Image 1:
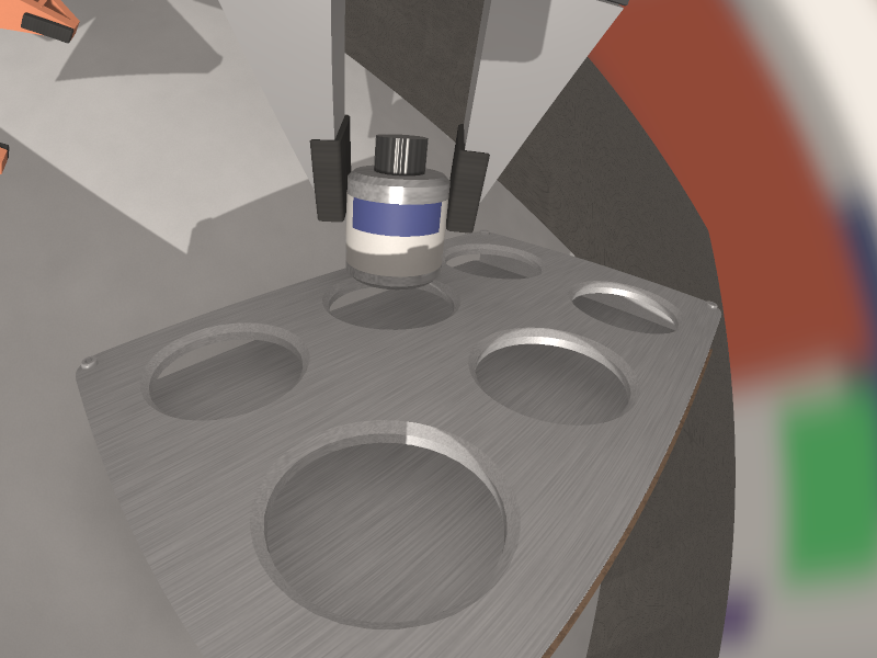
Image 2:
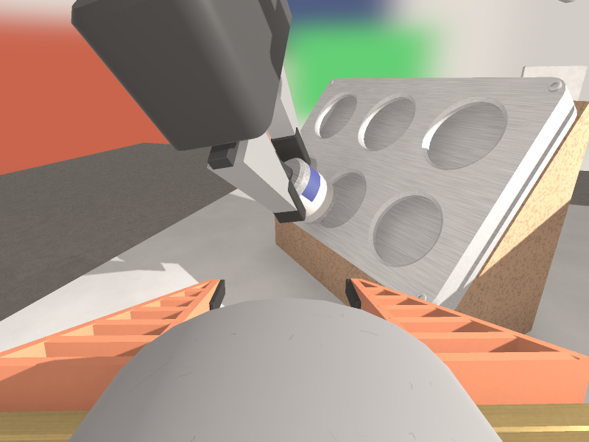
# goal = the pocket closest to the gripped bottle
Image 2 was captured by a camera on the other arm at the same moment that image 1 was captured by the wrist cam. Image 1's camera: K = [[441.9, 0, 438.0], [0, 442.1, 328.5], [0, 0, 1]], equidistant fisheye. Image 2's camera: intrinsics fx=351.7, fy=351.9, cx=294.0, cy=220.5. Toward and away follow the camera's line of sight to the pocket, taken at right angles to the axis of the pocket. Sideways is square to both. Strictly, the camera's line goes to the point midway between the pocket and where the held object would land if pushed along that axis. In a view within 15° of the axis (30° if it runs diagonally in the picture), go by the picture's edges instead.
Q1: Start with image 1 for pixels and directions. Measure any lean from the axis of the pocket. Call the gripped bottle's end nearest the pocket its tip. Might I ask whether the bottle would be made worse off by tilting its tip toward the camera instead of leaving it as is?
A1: No

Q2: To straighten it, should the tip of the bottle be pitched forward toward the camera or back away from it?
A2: The tip should be pitched forward toward the camera.

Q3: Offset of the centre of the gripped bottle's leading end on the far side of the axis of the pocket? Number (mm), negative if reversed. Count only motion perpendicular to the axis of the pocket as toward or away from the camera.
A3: 15.5

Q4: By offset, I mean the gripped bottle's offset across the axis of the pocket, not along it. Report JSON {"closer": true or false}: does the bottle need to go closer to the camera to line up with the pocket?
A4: {"closer": true}

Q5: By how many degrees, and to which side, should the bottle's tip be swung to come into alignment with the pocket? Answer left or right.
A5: 2 degrees, right

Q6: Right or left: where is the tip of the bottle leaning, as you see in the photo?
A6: left

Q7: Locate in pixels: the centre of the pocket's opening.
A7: (391, 297)

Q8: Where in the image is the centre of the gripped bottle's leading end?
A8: (393, 272)

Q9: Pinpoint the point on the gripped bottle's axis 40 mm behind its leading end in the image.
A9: (400, 162)

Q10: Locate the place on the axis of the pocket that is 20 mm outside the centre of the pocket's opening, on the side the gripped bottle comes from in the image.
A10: (392, 239)

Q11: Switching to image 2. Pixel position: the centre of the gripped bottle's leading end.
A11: (319, 204)

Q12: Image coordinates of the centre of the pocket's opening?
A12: (339, 197)

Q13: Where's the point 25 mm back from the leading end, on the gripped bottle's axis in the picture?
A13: (295, 187)

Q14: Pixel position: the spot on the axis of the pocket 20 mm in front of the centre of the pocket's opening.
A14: (319, 184)

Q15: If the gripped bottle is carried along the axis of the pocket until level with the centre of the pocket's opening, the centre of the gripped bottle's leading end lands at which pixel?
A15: (322, 206)

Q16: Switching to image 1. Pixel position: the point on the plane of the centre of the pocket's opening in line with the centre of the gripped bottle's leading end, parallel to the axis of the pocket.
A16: (393, 280)
